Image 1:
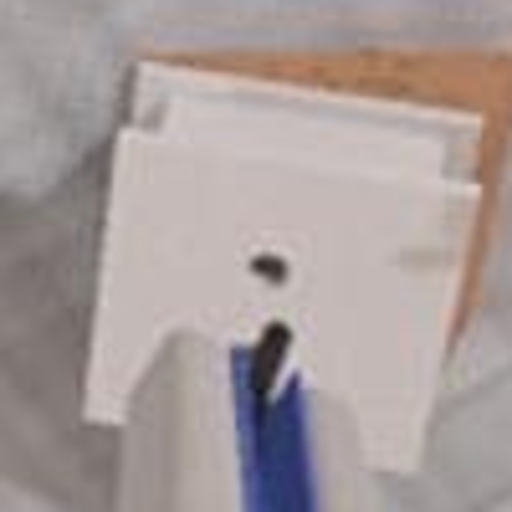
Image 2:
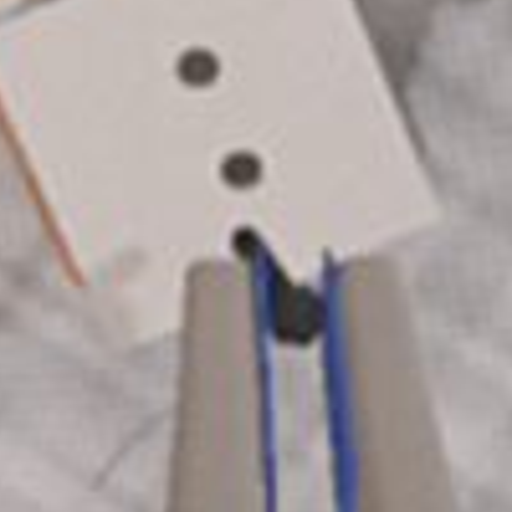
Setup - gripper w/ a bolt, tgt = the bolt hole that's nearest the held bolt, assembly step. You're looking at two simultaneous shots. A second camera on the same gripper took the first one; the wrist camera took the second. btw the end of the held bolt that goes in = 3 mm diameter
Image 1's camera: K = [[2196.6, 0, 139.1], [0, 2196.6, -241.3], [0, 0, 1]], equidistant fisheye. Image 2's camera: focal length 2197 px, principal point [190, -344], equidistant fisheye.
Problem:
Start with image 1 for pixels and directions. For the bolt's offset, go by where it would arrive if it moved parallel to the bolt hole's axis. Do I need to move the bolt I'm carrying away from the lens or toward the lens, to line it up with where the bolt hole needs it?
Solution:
I need to move it away from the lens.
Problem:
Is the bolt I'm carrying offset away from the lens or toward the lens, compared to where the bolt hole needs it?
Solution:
It's offset toward the lens.
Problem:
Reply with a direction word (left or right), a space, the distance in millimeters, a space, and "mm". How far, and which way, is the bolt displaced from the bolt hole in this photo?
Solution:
right 2 mm
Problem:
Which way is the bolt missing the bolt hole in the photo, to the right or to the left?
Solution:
It's missing it to the right.
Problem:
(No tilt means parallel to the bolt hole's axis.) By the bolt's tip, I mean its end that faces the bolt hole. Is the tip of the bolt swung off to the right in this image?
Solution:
Yes.
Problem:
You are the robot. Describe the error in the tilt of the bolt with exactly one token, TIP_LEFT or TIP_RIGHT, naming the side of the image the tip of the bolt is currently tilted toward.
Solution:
TIP_RIGHT
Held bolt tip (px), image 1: [278, 333]
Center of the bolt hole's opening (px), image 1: [268, 272]
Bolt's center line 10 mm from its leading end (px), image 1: [254, 396]
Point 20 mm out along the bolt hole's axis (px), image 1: [244, 405]
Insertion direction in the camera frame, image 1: [0.15, -0.38, 0.91]
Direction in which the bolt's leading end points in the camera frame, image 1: [0.26, -0.31, 0.91]
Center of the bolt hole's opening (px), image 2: [242, 171]
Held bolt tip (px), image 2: [244, 240]
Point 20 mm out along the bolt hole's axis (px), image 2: [263, 240]
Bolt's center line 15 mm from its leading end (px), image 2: [284, 299]
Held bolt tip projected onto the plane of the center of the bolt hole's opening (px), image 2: [233, 199]
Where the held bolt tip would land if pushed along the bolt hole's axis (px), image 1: [290, 256]
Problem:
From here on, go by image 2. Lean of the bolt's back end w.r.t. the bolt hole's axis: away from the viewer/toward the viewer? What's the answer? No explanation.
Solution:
Away
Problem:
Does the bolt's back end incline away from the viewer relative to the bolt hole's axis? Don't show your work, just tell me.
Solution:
Yes
